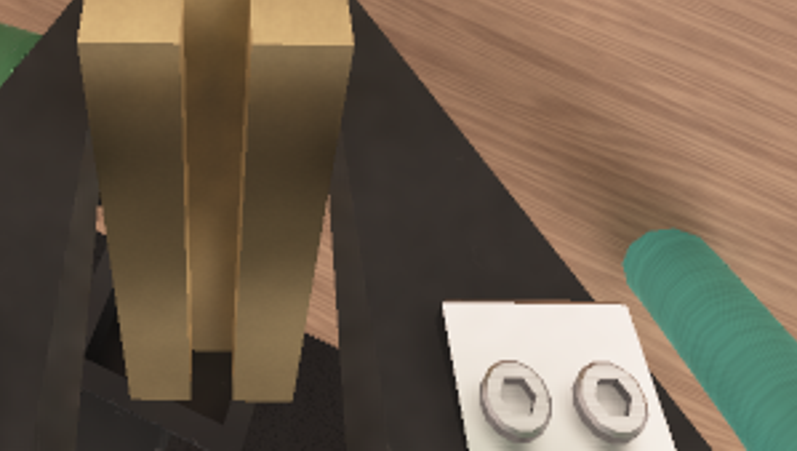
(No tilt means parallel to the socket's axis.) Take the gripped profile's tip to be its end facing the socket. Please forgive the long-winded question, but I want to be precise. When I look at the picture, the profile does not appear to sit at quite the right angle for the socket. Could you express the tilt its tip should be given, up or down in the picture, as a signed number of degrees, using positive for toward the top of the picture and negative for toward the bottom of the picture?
+15°
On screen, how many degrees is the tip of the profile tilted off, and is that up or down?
15°, down
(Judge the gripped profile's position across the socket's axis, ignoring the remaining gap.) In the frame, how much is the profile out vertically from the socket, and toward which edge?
2.6 mm, toward the bottom edge
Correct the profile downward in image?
No
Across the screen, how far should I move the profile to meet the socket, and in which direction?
6.6 mm to the left
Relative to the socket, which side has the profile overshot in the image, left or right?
Right
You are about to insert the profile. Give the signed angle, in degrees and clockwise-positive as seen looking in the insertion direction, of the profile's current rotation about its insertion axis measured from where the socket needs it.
-21°
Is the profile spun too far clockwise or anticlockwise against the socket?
anticlockwise
